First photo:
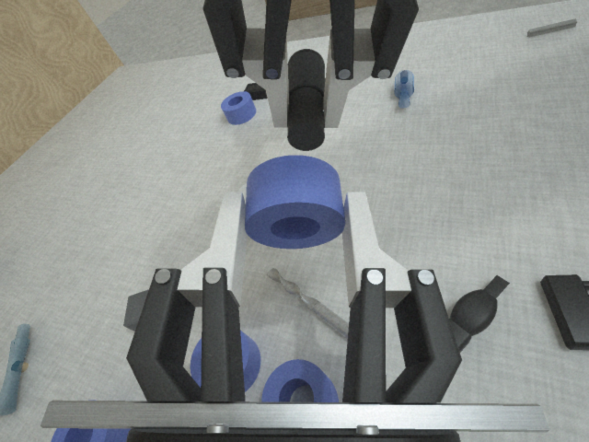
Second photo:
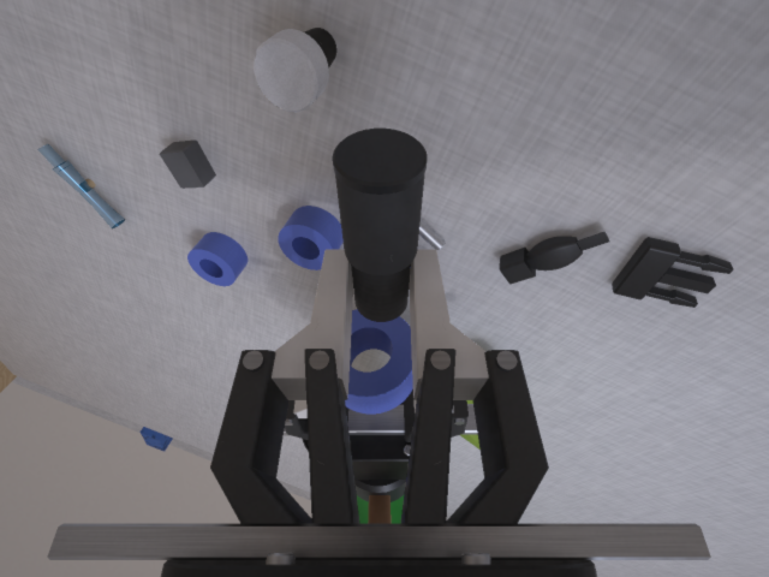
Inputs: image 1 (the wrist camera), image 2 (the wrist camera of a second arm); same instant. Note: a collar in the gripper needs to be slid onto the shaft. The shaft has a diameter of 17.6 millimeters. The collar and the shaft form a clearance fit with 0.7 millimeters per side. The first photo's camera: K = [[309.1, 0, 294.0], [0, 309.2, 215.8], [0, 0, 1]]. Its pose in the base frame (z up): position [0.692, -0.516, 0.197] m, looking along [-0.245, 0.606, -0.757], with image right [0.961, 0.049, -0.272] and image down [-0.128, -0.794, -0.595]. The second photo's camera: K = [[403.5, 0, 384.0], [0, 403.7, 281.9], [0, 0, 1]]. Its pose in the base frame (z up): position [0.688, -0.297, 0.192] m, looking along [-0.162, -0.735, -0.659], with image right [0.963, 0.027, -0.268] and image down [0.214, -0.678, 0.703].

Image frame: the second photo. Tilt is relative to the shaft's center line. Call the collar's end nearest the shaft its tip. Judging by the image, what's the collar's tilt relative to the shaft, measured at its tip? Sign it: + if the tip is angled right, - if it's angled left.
-4°
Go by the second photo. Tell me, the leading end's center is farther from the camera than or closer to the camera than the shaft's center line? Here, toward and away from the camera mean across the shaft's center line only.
Closer
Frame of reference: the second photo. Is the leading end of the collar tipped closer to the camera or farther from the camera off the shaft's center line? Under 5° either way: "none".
none
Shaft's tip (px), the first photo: (306, 137)
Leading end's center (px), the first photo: (293, 185)
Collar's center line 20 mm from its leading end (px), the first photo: (295, 228)
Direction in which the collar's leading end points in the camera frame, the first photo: [-0.04, -0.87, 0.49]
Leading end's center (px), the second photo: (368, 348)
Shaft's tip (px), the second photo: (381, 299)
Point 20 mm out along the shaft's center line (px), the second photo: (381, 330)
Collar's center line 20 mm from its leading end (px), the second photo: (372, 369)
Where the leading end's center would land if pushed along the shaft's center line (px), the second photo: (365, 305)
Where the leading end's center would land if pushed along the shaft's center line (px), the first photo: (294, 133)
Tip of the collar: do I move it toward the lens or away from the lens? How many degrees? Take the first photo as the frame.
Away from the lens, 2°
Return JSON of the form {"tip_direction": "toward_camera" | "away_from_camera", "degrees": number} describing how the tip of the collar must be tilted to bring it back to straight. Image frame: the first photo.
{"tip_direction": "away_from_camera", "degrees": 2}
